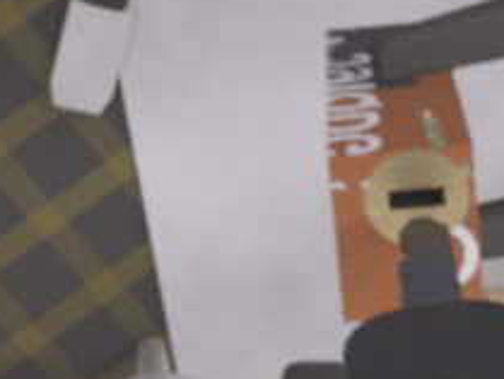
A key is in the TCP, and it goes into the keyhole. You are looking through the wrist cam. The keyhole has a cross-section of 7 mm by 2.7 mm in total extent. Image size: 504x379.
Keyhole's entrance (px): (416, 198)
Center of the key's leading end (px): (419, 226)
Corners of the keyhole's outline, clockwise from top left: (387, 190), (444, 185), (446, 206), (389, 210)
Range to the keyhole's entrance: 16.9 cm
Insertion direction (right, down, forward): [0.03, -0.33, 0.94]
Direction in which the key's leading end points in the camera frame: [0.01, -0.40, 0.92]
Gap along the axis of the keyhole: 3 mm
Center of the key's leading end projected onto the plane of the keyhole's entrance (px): (418, 215)
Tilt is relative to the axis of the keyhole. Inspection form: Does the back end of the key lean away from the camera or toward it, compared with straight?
The back end leans 4.5° away from the camera.
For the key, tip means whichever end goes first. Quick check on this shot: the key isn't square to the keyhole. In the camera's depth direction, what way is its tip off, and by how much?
Toward the camera, 4.5°
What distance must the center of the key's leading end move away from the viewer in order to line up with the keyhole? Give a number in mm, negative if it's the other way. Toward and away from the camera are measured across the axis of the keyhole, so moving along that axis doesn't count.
-2
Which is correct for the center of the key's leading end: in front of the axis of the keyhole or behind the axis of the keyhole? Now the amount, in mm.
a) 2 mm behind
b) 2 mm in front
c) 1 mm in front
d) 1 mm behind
a
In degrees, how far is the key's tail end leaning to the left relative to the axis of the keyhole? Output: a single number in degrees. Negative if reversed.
-0.1
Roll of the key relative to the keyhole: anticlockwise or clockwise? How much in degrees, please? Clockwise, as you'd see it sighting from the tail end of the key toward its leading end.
Anticlockwise, 3.7°
